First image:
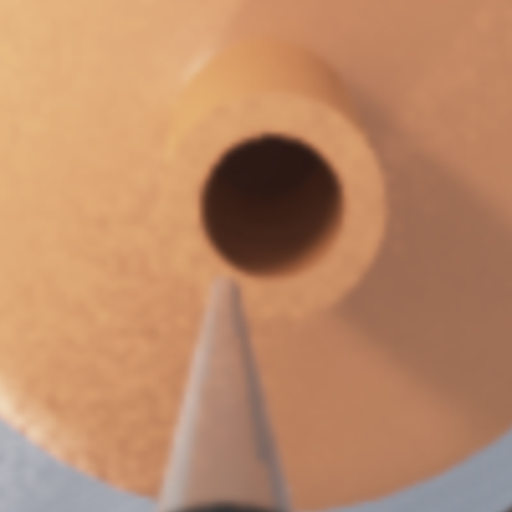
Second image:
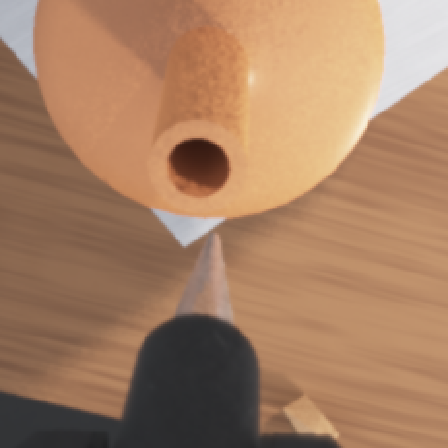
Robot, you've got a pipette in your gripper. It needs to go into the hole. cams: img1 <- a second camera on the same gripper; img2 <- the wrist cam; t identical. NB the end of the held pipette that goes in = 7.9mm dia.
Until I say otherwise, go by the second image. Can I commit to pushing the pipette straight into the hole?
Not yet. Tilt the pipette's back end 11° further from the camera, pivoting on its tip. Move the pipette 2.8 mm to the left and 1.5 mm further from the camera. Then guide it straight in.
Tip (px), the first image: [225, 288]
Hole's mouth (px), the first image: [272, 207]
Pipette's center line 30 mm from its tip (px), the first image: [225, 504]
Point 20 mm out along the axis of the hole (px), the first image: [276, 253]
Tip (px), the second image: [213, 238]
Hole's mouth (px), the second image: [198, 167]
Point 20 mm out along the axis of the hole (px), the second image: [192, 230]
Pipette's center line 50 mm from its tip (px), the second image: [193, 404]
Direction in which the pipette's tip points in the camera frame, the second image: [0.00, -0.42, 0.91]
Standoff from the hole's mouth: 24.6 mm
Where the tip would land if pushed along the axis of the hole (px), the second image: [218, 159]
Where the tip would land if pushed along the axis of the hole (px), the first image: [226, 227]
